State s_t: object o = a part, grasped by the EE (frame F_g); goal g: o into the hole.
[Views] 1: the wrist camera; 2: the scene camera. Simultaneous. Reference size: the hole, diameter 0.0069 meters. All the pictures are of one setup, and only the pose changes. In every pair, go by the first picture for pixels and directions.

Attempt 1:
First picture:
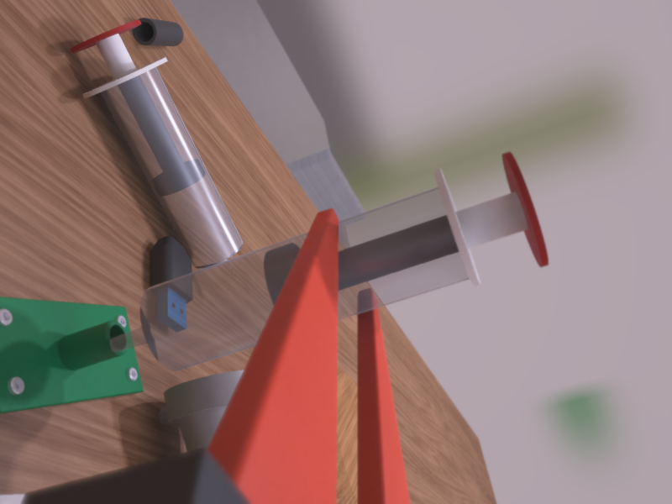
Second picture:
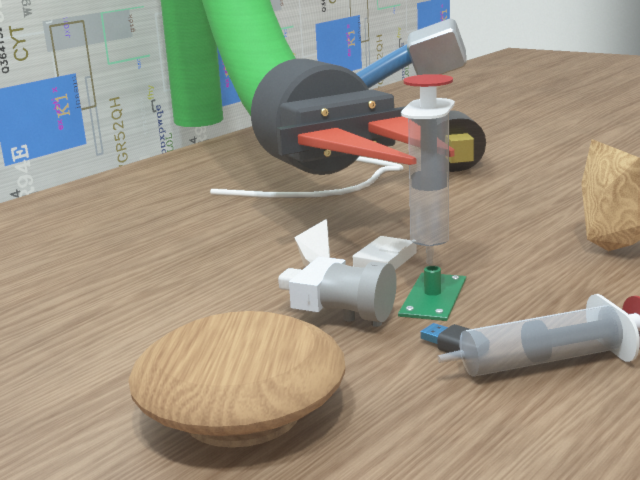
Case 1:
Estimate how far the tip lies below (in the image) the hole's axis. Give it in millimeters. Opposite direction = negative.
1.6
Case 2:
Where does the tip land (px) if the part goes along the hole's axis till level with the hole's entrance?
(110, 346)
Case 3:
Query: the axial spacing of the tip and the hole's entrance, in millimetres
1.1

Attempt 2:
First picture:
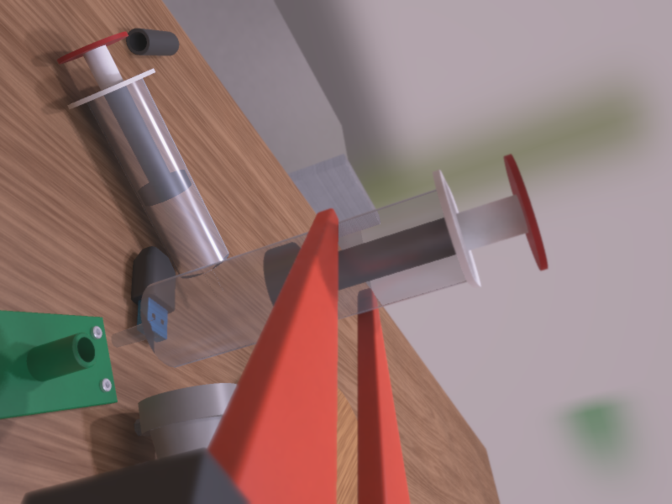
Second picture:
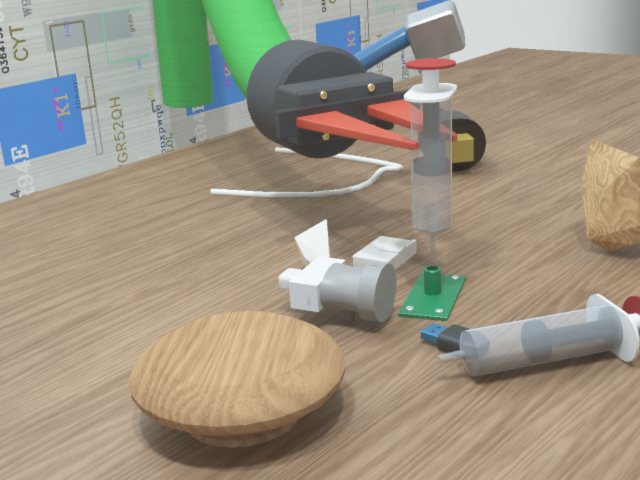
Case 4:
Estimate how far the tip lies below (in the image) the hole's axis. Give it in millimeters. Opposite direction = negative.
0.0
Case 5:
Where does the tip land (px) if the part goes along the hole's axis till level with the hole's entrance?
(82, 350)
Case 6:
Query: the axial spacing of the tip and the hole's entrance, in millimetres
10.2

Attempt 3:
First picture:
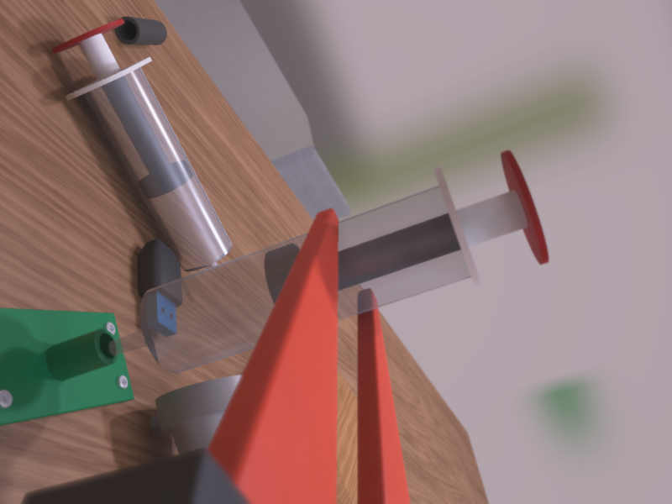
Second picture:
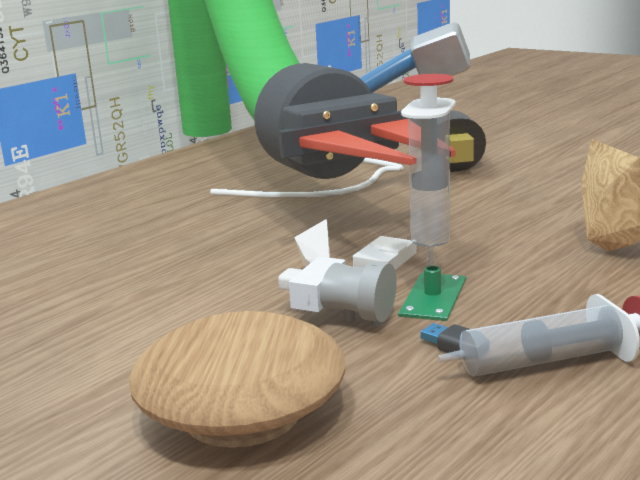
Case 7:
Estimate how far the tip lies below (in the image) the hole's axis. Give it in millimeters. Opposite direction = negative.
1.1
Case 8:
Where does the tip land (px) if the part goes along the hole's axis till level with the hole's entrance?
(106, 350)
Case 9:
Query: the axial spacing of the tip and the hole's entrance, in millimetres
2.0

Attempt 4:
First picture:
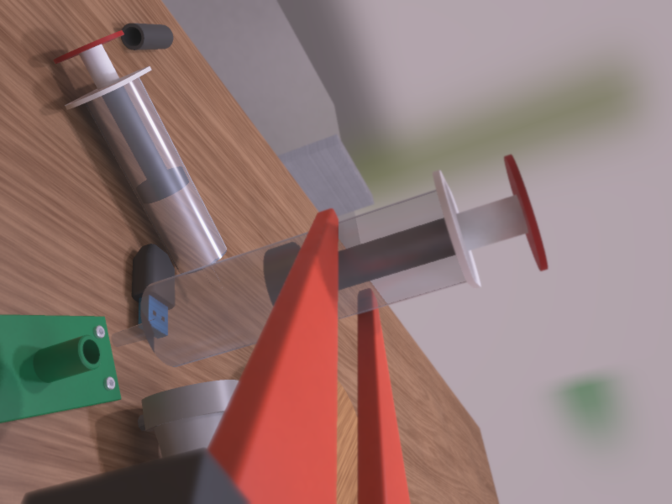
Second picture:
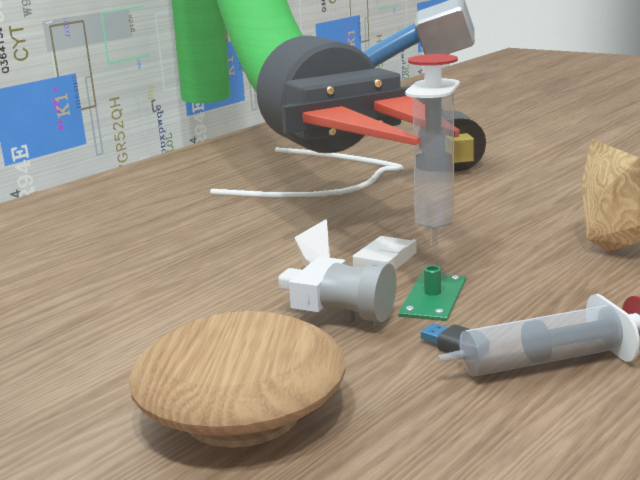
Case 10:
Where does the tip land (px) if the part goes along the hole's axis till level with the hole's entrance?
(77, 351)
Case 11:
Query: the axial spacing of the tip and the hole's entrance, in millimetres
11.8

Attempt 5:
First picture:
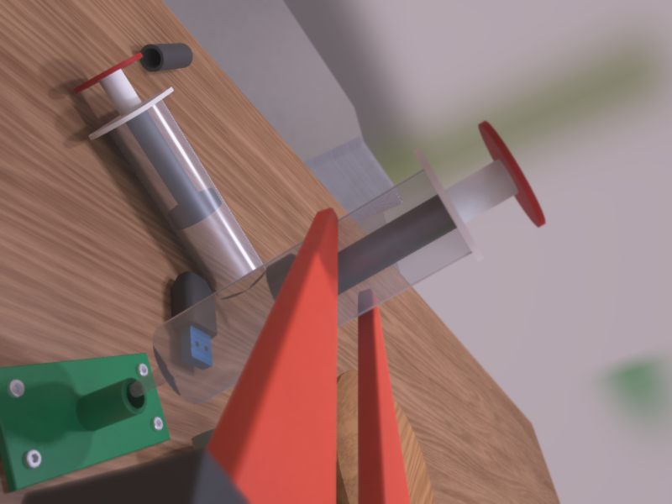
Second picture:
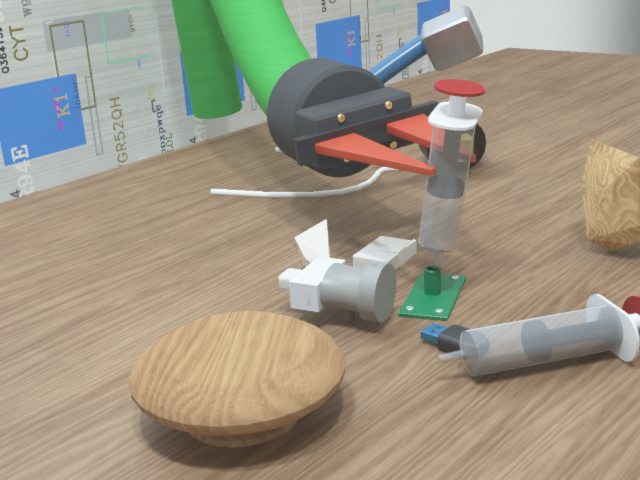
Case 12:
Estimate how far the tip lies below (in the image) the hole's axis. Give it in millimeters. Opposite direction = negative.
-1.2
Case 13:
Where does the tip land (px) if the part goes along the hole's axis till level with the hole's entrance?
(132, 391)
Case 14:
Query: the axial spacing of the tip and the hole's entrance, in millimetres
0.4

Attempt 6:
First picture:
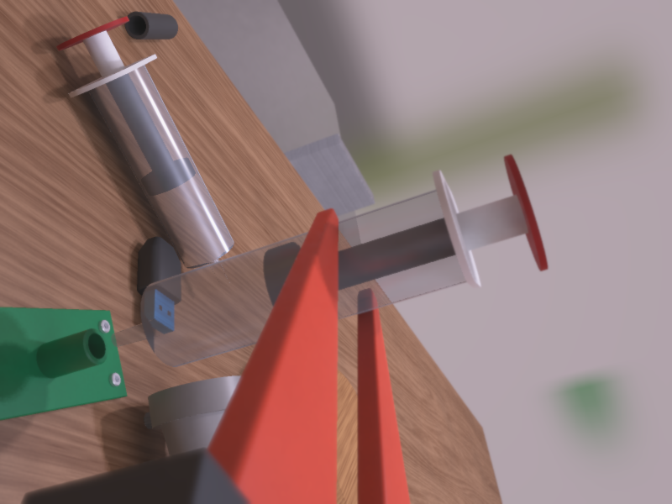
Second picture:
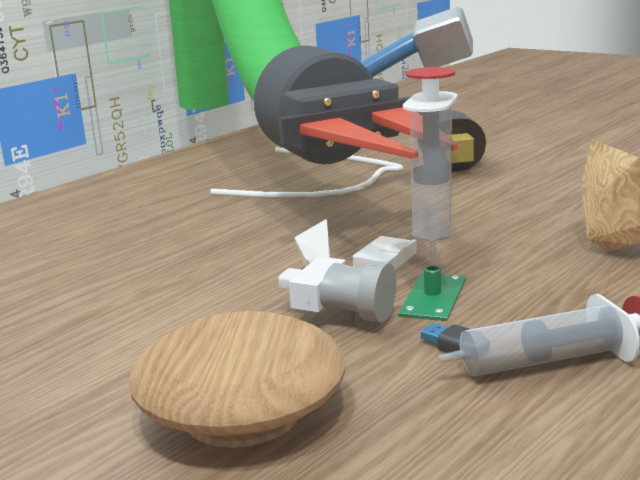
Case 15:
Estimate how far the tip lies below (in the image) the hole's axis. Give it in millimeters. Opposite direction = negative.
0.0
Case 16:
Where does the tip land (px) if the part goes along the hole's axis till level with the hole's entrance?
(97, 345)
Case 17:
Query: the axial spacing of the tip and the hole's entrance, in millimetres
5.8
